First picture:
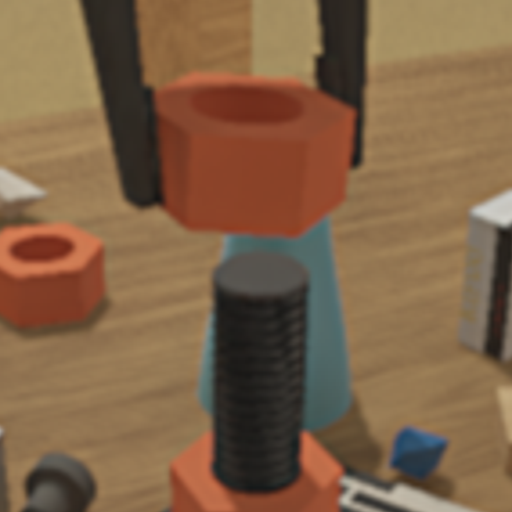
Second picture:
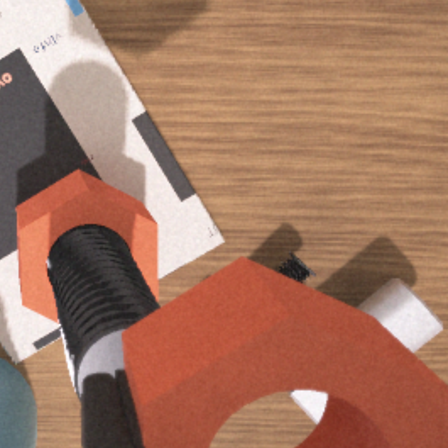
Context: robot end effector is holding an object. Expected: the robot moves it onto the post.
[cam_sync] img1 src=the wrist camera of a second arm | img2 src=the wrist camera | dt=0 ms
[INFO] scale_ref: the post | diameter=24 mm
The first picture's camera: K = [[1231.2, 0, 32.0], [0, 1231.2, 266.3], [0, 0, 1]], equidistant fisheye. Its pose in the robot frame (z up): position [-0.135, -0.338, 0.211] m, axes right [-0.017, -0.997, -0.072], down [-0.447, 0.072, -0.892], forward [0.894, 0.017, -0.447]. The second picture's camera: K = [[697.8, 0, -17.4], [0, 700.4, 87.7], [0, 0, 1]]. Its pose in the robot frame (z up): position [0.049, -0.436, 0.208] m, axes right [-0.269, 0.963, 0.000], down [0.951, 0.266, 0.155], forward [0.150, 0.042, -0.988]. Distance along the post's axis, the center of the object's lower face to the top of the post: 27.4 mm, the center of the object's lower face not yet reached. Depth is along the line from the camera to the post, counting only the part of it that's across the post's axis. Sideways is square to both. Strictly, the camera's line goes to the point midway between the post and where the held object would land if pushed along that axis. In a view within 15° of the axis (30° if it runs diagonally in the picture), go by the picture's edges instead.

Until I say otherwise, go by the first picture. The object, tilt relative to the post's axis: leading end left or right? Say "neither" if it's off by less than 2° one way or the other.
Left
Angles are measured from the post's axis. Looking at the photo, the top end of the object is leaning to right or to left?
right
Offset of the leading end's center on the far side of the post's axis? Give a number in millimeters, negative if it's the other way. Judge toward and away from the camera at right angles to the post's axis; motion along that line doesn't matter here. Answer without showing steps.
-19
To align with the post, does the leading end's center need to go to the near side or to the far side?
Far side
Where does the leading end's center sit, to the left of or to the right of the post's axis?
Left
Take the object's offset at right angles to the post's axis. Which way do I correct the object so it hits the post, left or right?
right
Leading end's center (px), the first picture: (240, 196)
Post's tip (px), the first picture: (260, 271)
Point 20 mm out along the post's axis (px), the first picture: (261, 193)
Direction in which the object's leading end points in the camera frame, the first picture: [0.00, 0.89, 0.45]
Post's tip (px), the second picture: (131, 379)
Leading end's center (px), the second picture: (248, 390)
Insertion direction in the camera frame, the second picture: [0.00, -0.16, 0.99]
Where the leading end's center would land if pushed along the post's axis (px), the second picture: (196, 309)
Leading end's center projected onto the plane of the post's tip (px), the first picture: (240, 310)
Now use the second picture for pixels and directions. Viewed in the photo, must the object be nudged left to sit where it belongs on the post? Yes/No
Yes
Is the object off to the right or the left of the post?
It's off to the right.
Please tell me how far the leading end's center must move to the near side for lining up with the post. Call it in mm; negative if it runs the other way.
-8
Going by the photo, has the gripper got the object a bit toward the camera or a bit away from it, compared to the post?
A bit toward the camera, 8 mm.
